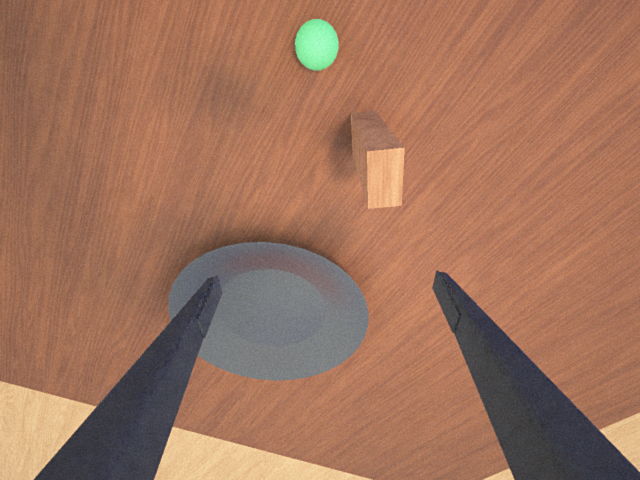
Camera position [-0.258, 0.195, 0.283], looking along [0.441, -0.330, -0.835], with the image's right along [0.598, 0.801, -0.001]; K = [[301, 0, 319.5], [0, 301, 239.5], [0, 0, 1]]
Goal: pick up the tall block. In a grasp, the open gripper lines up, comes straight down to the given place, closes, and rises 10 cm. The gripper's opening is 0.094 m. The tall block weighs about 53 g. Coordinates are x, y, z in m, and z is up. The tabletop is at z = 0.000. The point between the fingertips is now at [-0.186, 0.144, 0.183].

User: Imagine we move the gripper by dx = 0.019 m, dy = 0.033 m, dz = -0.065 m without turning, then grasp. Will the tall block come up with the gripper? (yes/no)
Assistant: no

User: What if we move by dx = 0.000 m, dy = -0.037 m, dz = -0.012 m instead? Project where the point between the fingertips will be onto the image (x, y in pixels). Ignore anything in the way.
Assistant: [267, 299]

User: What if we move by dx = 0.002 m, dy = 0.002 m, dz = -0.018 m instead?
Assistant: [331, 257]
